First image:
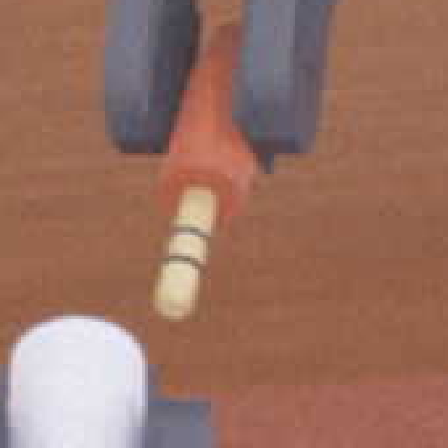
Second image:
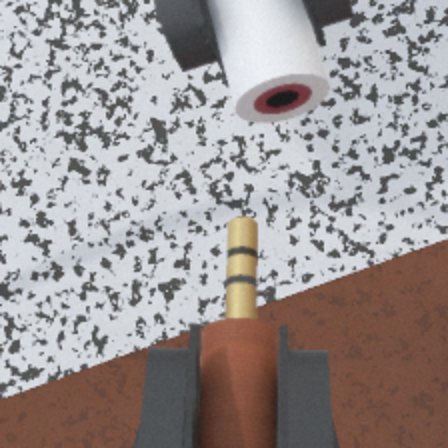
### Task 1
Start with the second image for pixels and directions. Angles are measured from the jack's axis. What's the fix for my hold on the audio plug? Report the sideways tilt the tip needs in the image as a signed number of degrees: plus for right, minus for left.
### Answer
-14°

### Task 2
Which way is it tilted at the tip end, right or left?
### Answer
right

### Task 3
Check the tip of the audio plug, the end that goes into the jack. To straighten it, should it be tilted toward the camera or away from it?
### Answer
Toward the camera

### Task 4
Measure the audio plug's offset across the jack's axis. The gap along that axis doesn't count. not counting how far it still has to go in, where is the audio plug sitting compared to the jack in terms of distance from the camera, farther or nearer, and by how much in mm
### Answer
farther, 5.1 mm

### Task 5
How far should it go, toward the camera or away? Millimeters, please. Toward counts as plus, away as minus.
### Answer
+5.1 mm

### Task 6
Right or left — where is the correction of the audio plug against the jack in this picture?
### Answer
Right

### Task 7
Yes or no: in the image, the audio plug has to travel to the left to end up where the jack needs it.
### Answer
No

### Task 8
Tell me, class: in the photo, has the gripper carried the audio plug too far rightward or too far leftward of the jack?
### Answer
It has carried it too far leftward.
